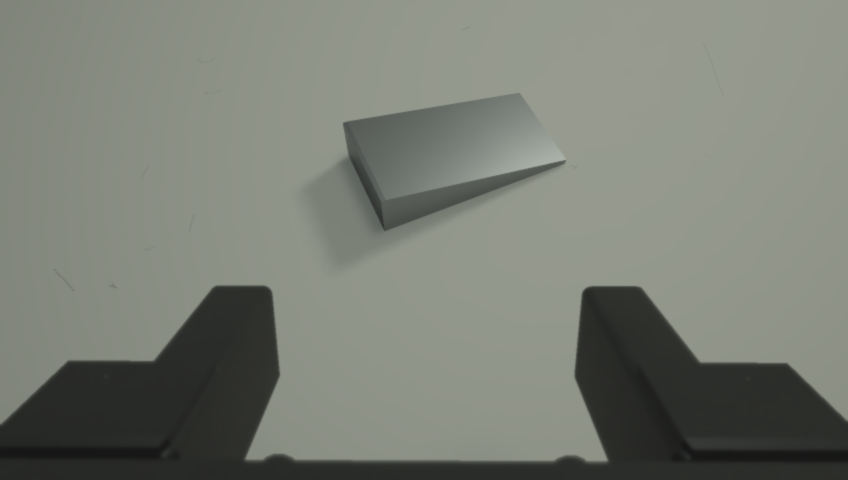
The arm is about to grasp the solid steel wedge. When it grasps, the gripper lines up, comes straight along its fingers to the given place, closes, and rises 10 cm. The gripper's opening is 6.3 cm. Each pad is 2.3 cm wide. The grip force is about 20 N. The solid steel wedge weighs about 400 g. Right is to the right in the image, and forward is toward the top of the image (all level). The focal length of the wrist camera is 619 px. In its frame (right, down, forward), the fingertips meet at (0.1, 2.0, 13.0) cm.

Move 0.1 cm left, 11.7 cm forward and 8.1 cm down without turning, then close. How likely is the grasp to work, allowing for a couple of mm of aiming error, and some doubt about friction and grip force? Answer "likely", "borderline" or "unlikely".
unlikely

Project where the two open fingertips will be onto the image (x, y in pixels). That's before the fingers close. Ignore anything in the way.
(348, 142) and (498, 142)

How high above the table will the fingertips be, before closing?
2.2 cm

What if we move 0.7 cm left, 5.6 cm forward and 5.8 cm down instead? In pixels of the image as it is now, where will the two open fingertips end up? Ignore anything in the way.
(311, 240) and (498, 240)

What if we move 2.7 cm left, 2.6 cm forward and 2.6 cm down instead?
(206, 277) and (442, 277)

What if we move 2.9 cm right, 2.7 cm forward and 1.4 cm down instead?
(417, 252) and (667, 252)

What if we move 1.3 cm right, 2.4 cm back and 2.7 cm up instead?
(303, 410) and (715, 412)

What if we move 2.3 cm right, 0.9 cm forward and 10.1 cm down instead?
(402, 413) and (579, 414)

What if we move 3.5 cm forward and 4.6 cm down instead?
(323, 280) and (530, 281)

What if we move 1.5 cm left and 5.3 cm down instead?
(265, 402) and (486, 403)
